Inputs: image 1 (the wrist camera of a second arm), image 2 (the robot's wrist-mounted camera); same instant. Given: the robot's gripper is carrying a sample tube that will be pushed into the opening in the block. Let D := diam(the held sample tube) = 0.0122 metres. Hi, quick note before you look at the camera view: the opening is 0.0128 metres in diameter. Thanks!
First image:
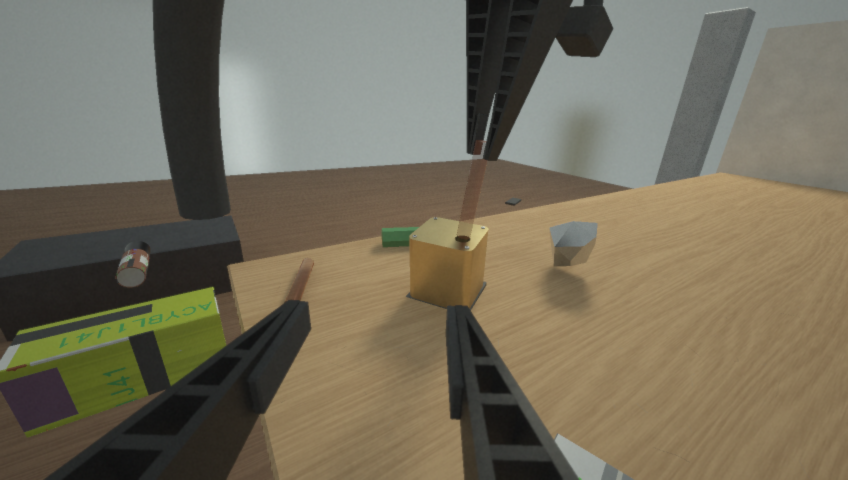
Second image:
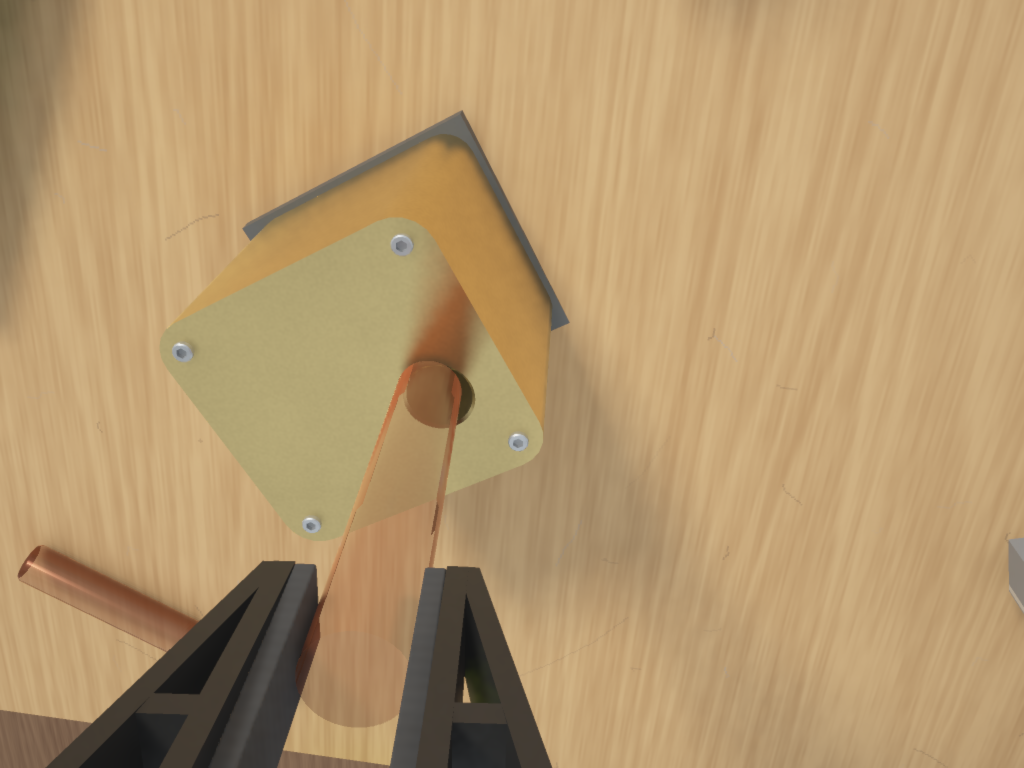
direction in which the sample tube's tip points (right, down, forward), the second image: [0.01, -0.36, 0.93]
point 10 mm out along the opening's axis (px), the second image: [431, 424]
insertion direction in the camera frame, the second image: [0.07, -0.48, 0.88]
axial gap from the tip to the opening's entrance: 0.0010 m
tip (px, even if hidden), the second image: [429, 389]
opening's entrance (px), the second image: [439, 397]
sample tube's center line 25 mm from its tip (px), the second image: [415, 445]
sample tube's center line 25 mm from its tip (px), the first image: [468, 210]
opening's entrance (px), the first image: [462, 238]

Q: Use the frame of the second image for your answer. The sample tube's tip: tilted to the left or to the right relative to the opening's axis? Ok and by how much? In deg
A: 1° left
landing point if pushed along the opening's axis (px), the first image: [463, 237]
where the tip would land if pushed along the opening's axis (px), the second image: [430, 386]
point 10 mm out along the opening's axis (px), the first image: [463, 228]

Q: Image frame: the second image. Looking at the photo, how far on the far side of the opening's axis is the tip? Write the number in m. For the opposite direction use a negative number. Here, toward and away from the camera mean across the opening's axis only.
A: -0.0016

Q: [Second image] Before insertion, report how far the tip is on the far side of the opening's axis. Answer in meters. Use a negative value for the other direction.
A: -0.0016
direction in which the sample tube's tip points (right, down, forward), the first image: [-0.16, 0.90, 0.40]

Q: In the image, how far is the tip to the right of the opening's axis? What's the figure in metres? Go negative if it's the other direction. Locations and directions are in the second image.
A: -0.0021

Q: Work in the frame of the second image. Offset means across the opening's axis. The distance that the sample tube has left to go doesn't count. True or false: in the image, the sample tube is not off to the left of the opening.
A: False
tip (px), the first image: [463, 236]

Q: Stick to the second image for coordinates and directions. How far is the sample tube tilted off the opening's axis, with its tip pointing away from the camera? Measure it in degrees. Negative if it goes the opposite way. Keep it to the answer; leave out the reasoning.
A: 8

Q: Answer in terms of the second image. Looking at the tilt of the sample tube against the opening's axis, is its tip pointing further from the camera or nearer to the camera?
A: further
